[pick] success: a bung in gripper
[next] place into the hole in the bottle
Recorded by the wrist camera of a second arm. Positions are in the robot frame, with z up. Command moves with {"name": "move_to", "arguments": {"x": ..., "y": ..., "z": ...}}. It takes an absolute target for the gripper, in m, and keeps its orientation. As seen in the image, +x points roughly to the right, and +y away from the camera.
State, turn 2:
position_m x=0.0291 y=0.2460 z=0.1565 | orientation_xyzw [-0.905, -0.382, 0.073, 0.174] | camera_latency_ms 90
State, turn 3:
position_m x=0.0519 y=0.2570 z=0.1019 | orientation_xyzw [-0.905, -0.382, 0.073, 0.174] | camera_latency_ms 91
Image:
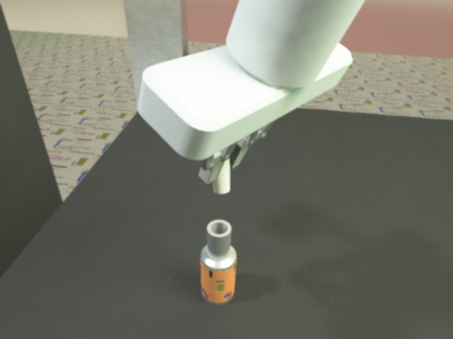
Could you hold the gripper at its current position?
{"name": "move_to", "arguments": {"x": 0.0519, "y": 0.2570, "z": 0.1019}}
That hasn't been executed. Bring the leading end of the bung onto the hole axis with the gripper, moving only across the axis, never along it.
{"name": "move_to", "arguments": {"x": 0.0505, "y": 0.2553, "z": 0.1019}}
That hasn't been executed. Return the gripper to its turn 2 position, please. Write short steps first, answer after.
Now at x=0.0519 y=0.2570 z=0.1019
Move by x=-0.0228 y=-0.0110 z=0.0546
x: 0.0519 - 0.0228 = 0.0291
y: 0.2570 - 0.0110 = 0.2460
z: 0.1019 + 0.0546 = 0.1565
Answer: {"name": "move_to", "arguments": {"x": 0.0291, "y": 0.2460, "z": 0.1565}}
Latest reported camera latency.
91 ms
